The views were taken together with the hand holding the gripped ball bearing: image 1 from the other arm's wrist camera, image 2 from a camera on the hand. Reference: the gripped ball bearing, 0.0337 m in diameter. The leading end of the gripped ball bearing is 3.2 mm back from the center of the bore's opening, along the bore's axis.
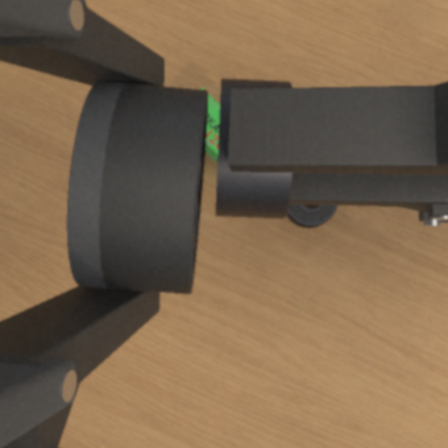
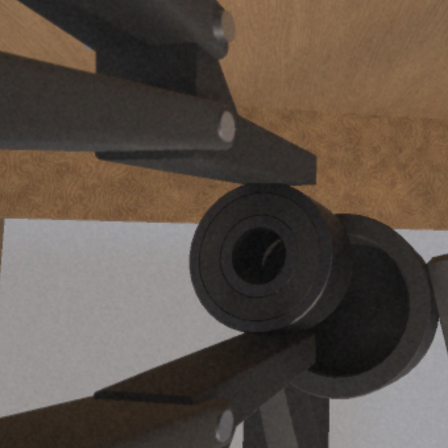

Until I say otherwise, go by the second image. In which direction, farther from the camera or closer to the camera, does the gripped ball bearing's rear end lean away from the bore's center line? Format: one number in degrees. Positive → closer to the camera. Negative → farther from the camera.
-2
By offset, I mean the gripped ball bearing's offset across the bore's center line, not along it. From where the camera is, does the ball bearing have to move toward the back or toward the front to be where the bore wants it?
front
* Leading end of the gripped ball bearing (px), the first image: [218, 147]
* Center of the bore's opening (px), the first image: [200, 191]
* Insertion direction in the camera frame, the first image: [-1.00, -0.08, -0.03]
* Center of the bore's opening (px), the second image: [338, 303]
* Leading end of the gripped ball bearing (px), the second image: [286, 263]
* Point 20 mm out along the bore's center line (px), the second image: [315, 299]
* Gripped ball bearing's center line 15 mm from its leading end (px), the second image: [261, 256]
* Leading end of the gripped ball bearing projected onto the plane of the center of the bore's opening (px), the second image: [291, 264]
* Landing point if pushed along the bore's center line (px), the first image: [205, 146]
